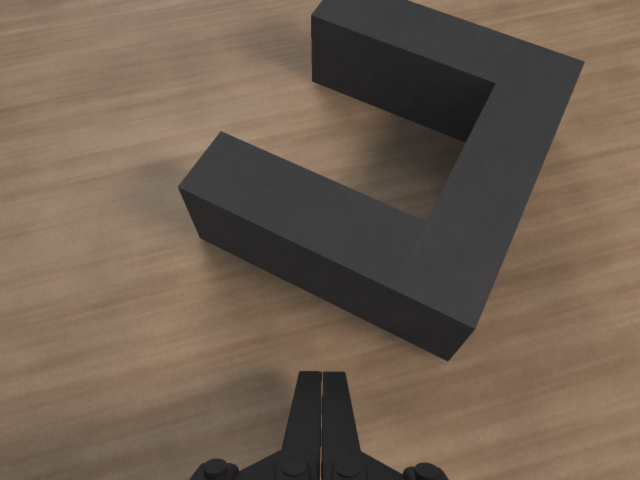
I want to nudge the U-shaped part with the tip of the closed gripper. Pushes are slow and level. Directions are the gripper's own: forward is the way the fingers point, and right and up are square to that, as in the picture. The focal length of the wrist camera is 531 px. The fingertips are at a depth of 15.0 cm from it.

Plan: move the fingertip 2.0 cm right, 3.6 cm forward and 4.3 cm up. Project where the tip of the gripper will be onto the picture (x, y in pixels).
(386, 234)

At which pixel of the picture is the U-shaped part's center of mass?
(411, 160)

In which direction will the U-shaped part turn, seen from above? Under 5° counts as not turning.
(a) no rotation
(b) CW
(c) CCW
a
